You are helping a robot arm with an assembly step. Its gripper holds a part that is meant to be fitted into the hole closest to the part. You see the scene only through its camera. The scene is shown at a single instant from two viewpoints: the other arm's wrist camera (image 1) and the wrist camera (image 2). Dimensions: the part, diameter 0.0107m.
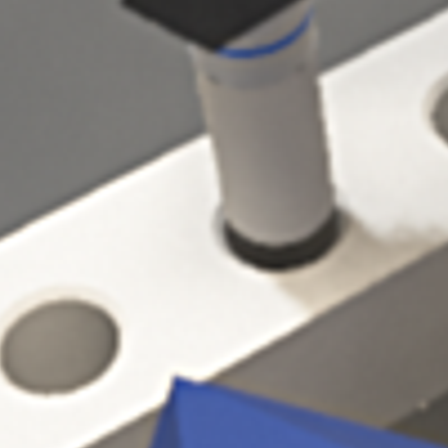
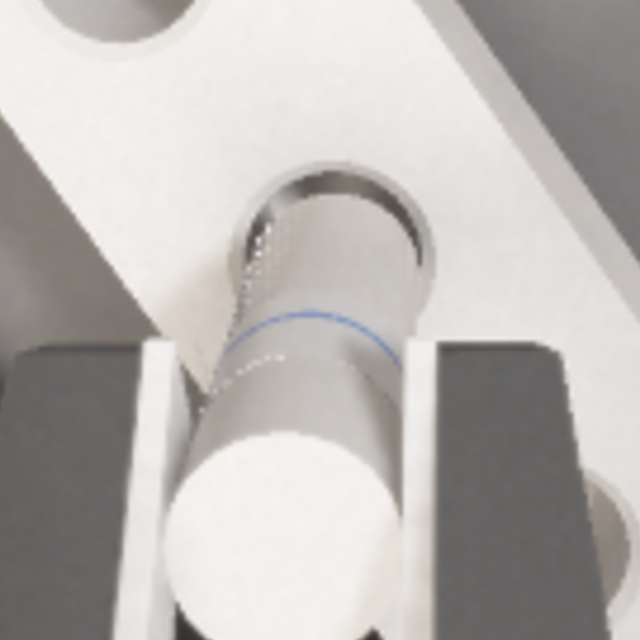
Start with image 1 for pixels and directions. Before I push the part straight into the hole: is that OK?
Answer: Yes. It's lined up and straight, so slide it straight in.
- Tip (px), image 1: (280, 205)
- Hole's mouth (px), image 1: (281, 219)
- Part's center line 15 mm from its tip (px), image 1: (261, 91)
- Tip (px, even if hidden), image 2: (335, 271)
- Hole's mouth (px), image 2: (332, 262)
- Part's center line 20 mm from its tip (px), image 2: (315, 382)
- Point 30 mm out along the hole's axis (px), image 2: (297, 436)
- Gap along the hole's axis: 0.0018 m
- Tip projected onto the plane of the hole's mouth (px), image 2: (336, 263)
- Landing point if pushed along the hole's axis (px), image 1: (282, 217)
